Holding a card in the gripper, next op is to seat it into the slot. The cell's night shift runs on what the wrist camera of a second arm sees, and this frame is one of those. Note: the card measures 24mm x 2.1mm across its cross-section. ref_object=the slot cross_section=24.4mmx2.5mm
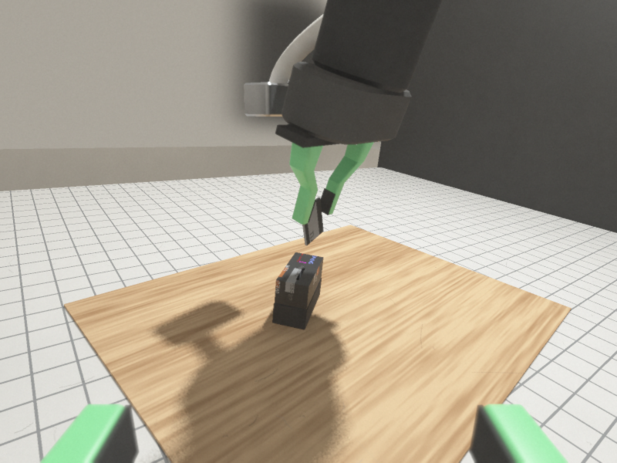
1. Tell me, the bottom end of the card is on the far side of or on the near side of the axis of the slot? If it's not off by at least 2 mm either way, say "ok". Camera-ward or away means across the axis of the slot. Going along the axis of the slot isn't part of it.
Near side

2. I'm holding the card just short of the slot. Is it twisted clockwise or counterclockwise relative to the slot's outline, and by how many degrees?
Clockwise, 22 degrees.

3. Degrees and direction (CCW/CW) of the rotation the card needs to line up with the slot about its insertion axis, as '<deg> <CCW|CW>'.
22 CCW

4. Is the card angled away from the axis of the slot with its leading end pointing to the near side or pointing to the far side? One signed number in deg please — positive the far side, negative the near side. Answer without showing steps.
12

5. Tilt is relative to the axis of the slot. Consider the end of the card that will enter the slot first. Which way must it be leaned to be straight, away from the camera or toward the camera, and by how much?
Toward the camera, 12°

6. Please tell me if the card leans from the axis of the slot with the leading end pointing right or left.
Right

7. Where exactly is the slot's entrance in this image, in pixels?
(300, 273)

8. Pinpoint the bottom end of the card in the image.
(314, 238)

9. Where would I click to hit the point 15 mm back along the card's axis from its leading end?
(312, 222)

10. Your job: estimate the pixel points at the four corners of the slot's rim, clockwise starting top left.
(302, 267), (305, 268), (298, 280), (295, 279)

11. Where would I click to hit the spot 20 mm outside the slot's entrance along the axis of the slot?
(302, 252)

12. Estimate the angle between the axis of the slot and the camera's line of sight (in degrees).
63°

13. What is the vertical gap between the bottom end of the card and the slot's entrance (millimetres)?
37 mm

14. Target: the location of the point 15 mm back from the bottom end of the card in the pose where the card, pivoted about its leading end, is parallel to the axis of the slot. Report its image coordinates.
(316, 220)

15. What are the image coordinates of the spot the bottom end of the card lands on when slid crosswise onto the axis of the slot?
(304, 234)

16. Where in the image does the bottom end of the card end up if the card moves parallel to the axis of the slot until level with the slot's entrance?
(310, 278)
